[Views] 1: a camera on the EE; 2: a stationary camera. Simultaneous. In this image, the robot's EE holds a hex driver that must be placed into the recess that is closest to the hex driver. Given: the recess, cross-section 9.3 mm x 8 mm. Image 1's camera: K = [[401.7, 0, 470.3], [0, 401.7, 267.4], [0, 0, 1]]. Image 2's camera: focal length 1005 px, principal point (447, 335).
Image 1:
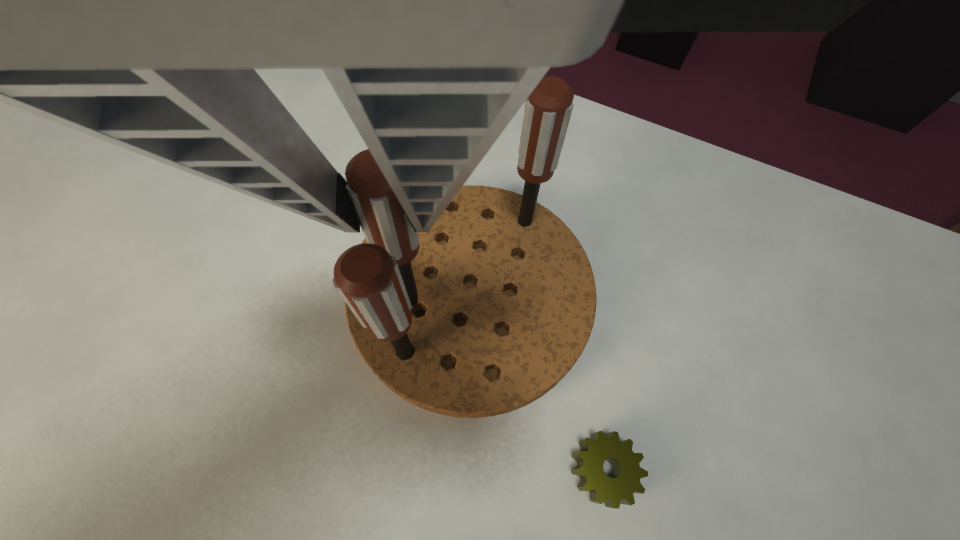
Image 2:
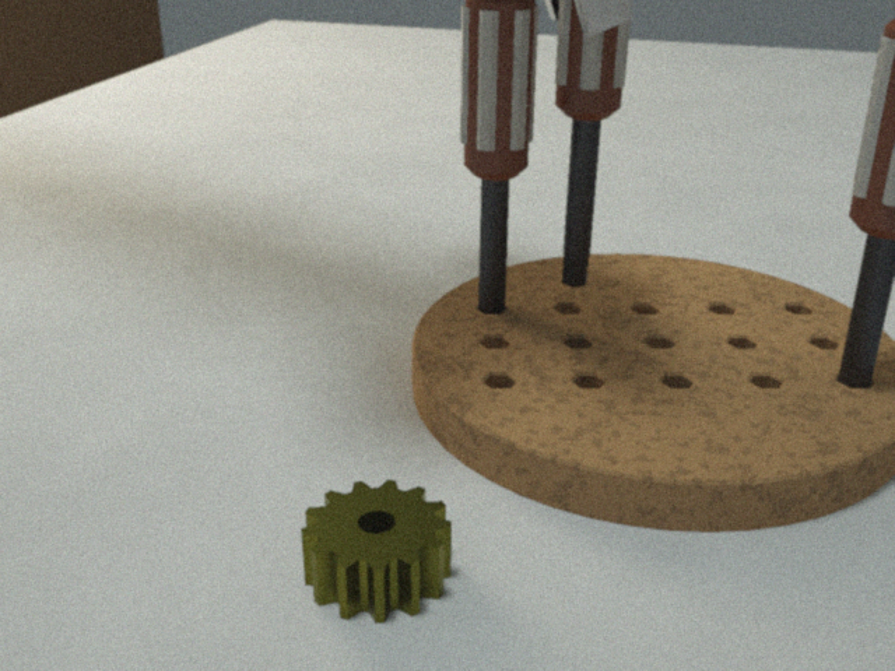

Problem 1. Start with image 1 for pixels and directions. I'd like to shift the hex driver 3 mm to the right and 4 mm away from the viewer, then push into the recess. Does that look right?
No. That move goes the wrong way. Twist the hex driver 14° clockwise, as seen from its back end. Shift the hex driver 3 mm to the right and 4 mm toward the viewer. Then push it straight in.
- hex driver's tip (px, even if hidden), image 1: (411, 300)
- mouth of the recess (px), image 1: (418, 309)
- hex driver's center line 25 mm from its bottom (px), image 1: (405, 280)
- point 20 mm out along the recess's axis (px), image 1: (414, 295)
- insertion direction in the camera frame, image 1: [0.00, 0.47, 0.88]
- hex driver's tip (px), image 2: (574, 283)
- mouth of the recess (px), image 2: (568, 308)
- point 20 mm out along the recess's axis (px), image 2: (572, 249)
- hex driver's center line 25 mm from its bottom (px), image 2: (579, 209)
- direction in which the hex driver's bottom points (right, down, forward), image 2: [-0.01, 0.89, 0.47]
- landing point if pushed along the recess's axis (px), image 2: (573, 302)
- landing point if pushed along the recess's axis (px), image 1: (412, 304)

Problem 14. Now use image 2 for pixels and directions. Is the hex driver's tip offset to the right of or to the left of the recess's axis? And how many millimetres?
1 mm right

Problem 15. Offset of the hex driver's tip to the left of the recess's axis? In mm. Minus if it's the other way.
-1
